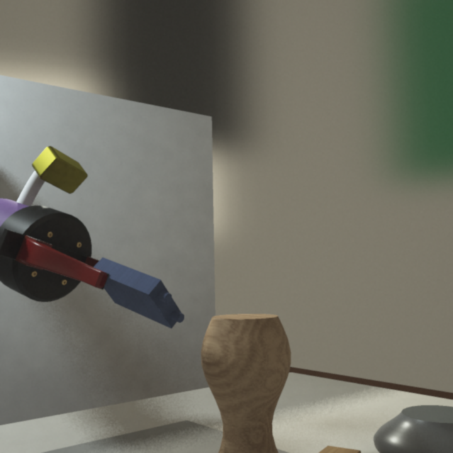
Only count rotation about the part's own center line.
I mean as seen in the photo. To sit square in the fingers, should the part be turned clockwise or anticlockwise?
anticlockwise
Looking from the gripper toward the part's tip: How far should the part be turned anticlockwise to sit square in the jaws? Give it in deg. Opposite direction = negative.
-27.7
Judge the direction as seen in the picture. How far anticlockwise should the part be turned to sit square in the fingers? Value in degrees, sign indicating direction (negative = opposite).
+27.7
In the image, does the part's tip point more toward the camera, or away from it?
toward
